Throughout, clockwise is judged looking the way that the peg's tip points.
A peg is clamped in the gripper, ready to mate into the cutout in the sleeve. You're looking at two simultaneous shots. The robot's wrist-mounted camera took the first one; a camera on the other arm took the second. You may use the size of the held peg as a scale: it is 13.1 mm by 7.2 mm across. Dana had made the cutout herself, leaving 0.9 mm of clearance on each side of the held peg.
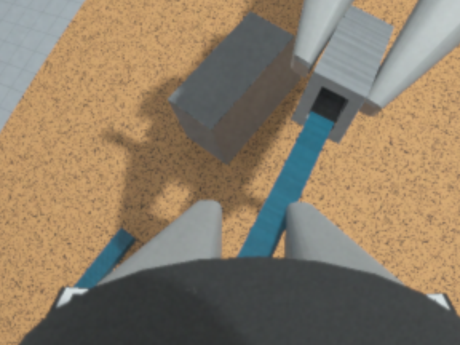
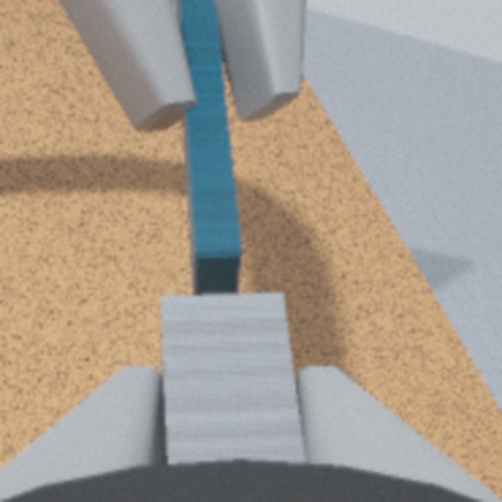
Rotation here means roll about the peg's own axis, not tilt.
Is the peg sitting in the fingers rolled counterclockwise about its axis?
no

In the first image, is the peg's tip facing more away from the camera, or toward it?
away

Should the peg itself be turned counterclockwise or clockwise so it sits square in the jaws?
counterclockwise
